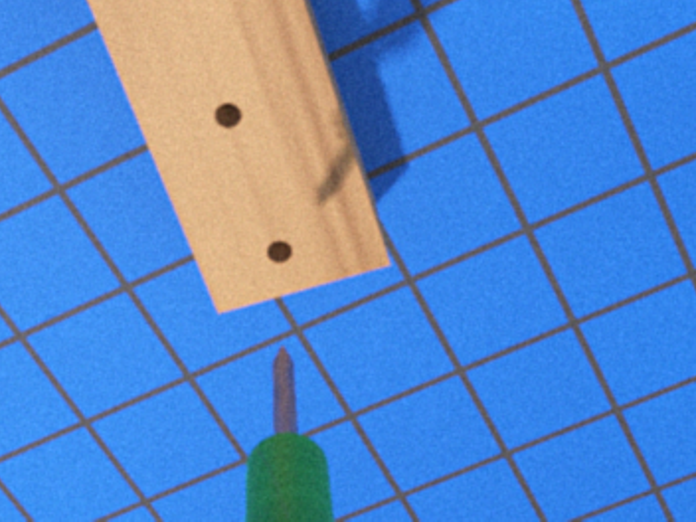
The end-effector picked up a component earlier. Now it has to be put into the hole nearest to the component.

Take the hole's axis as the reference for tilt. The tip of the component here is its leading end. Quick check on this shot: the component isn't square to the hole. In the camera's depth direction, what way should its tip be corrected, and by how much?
Toward the camera, 8°

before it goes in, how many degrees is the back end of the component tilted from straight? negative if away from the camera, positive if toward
+8°

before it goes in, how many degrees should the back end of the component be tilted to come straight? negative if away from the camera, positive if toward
-8°
